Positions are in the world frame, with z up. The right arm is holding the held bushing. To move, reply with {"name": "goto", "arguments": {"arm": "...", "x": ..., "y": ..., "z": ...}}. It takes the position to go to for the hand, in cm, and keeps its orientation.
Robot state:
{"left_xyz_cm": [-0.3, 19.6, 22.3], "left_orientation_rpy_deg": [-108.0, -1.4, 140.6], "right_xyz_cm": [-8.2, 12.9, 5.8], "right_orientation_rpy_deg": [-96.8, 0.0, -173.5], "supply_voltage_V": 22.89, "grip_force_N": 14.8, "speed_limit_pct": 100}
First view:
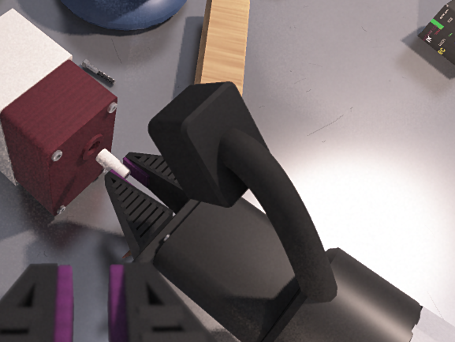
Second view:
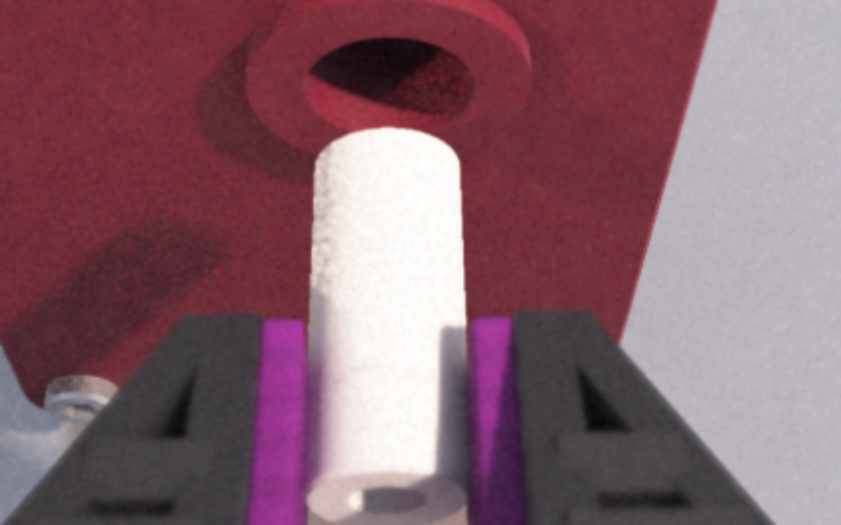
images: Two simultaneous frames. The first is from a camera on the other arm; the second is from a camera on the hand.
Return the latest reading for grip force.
14.8 N

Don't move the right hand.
{"name": "goto", "arguments": {"arm": "right", "x": -8.2, "y": 12.9, "z": 5.8}}
